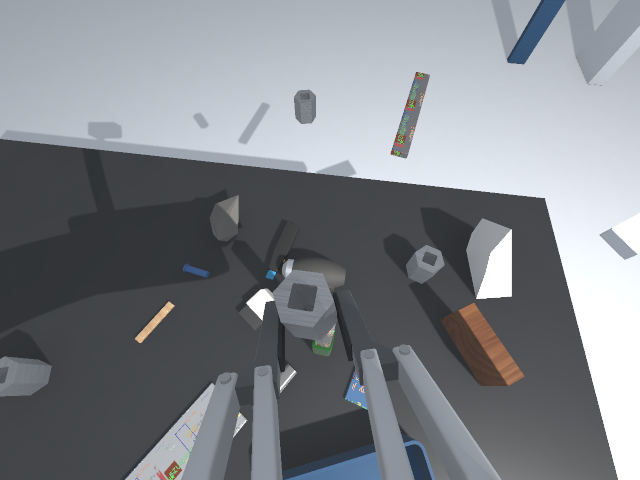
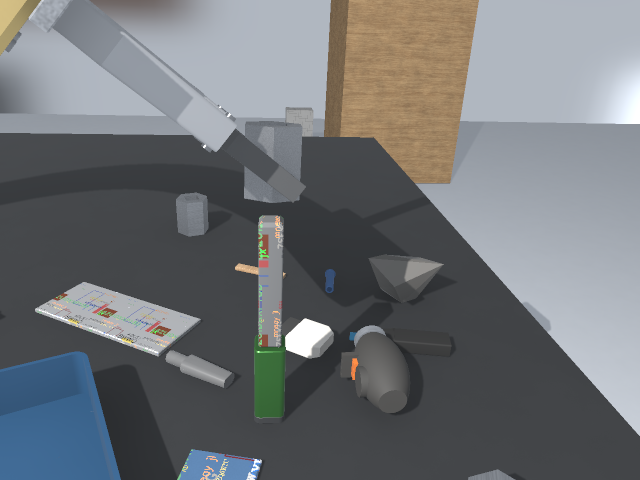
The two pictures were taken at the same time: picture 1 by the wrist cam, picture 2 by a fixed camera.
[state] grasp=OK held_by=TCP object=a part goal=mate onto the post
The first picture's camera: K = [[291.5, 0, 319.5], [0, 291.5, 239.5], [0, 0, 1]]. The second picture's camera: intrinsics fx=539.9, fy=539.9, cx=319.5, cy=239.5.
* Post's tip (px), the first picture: (325, 321)
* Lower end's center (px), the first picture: (312, 315)
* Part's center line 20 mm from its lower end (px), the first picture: (307, 306)
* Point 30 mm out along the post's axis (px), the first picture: (327, 310)
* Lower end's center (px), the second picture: (271, 196)
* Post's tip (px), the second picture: (271, 219)
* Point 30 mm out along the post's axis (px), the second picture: (271, 161)
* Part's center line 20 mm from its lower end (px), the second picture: (272, 157)
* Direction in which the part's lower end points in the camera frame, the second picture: [-0.06, 0.95, 0.30]
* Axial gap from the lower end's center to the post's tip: 9 mm
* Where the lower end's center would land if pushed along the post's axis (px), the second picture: (271, 212)
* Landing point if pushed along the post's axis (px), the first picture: (313, 318)
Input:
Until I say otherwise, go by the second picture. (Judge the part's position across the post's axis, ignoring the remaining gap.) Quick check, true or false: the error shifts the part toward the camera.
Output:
False
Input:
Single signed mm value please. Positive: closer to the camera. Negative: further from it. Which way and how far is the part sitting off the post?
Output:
-8
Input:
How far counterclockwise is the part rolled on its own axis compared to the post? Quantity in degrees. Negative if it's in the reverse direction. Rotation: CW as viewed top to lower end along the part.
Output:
1
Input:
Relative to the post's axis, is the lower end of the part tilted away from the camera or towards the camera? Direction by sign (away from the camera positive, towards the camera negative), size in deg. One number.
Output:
-8
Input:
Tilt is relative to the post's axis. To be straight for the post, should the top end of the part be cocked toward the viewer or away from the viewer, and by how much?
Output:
Toward the viewer, 8°
